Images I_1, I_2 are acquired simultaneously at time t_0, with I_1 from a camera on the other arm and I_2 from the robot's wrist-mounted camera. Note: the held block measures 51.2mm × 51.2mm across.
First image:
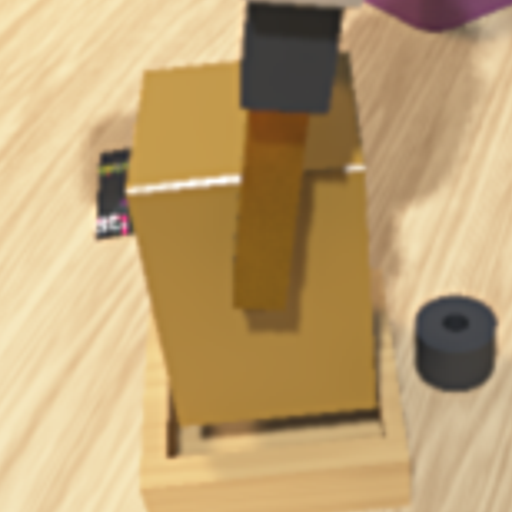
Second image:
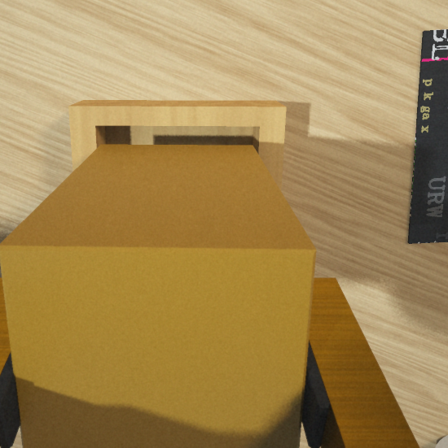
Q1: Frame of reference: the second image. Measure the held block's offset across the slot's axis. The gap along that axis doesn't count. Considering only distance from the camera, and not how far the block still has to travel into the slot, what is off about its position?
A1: It is too far from the camera
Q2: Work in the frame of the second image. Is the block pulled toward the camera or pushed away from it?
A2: pushed
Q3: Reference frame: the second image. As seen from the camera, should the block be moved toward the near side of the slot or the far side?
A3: near
